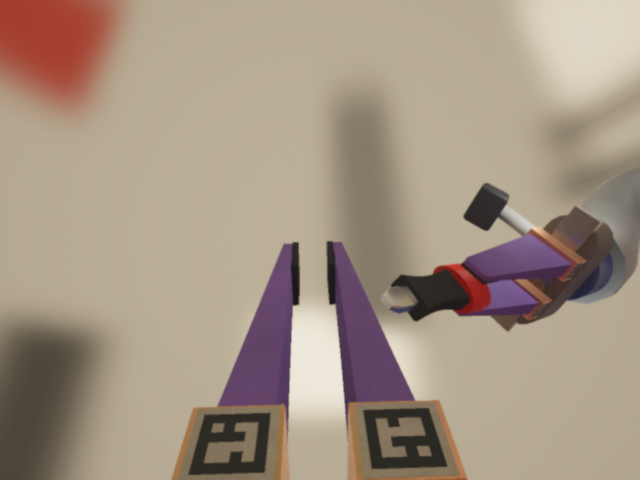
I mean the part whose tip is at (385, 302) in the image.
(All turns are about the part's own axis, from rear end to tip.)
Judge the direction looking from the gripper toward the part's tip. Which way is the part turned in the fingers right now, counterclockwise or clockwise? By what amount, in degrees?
Counterclockwise, 10 degrees
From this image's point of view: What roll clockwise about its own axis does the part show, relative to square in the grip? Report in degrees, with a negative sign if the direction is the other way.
10
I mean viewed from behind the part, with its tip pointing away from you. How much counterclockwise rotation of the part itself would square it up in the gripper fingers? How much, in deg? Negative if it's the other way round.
-10
